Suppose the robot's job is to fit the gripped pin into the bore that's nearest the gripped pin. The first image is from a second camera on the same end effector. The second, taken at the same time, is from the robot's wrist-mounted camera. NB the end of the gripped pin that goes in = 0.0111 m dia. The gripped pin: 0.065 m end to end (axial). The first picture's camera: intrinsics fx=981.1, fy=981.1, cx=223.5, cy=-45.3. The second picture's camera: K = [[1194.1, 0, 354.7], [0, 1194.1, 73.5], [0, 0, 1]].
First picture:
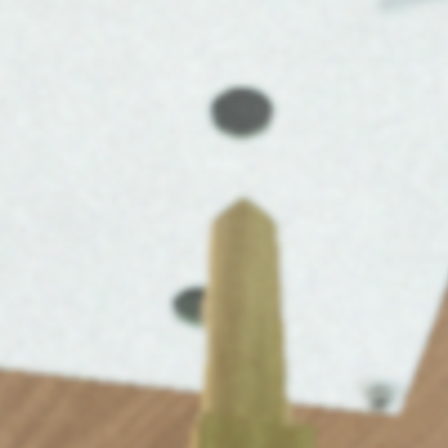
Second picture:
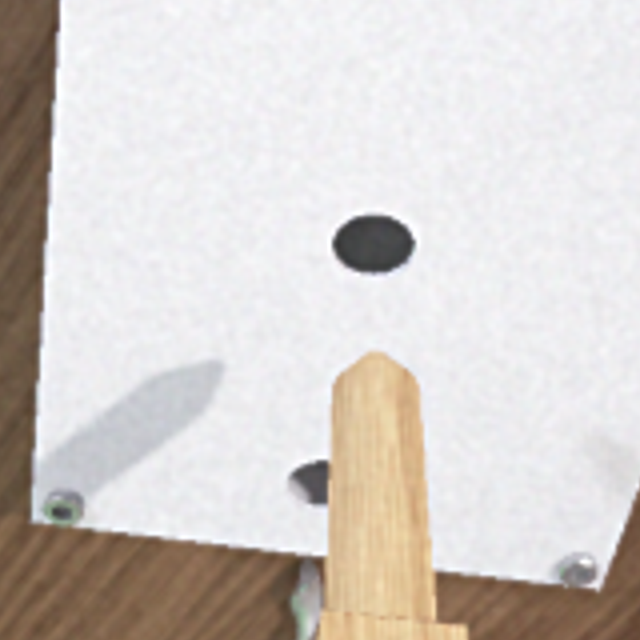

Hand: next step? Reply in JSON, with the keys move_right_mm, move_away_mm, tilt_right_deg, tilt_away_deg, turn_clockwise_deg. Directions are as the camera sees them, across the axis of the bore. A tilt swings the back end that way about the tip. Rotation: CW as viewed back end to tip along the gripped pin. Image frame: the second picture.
{"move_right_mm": 0.0, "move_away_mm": -0.2, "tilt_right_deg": 0, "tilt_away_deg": 0, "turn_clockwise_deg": 0}
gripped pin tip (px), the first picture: [243, 201]
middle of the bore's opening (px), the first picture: [242, 113]
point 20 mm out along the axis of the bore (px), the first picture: [243, 188]
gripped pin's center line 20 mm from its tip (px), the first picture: [244, 300]
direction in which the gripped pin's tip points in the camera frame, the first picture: [0.01, -0.46, 0.89]
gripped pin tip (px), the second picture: [375, 357]
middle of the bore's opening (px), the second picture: [373, 248]
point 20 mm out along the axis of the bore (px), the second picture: [375, 339]
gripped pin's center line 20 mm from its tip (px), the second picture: [377, 476]
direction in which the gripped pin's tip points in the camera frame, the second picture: [0.00, -0.46, 0.89]
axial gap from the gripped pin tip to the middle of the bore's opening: 23.3 mm
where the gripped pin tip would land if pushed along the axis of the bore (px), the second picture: [373, 249]
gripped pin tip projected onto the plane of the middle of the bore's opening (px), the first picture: [242, 112]
